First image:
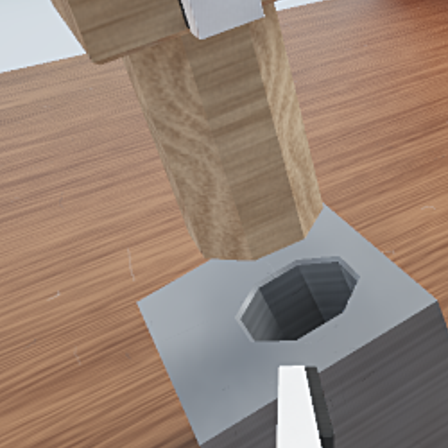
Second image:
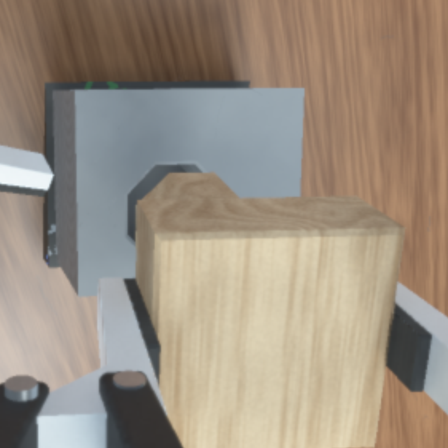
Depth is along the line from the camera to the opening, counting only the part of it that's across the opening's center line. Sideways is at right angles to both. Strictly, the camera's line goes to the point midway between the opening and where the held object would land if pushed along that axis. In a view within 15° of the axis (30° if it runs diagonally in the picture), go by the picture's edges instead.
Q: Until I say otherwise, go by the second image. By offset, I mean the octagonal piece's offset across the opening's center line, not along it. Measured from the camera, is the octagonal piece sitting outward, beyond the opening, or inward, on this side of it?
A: Inward

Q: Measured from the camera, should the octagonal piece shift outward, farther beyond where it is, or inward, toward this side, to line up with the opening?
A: Outward

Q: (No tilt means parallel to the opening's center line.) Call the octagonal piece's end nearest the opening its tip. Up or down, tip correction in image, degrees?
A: Down 9°

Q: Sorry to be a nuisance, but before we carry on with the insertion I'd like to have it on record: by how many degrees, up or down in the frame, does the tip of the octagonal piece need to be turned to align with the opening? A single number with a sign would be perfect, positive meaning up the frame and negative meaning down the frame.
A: -9°
